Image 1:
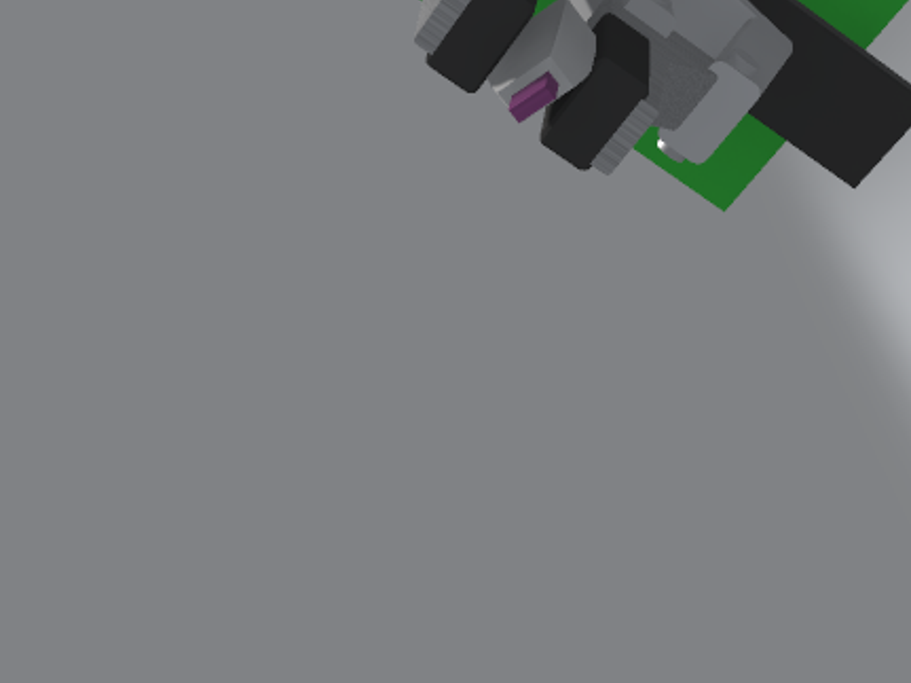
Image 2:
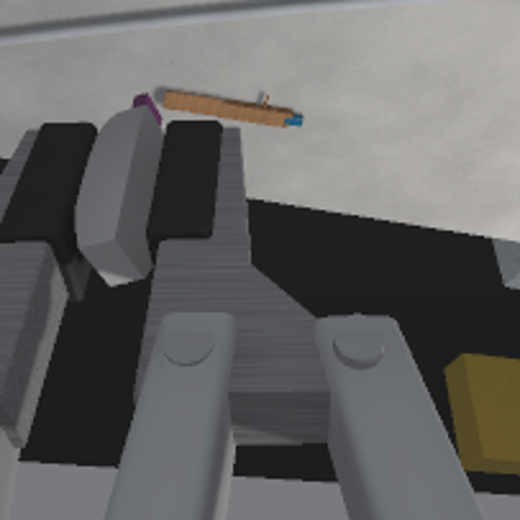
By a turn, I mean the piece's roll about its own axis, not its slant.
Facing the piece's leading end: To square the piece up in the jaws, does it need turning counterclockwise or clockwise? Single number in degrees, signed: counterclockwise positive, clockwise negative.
18
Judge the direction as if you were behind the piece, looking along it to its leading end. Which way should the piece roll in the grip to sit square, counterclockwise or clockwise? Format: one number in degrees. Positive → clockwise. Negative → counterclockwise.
18
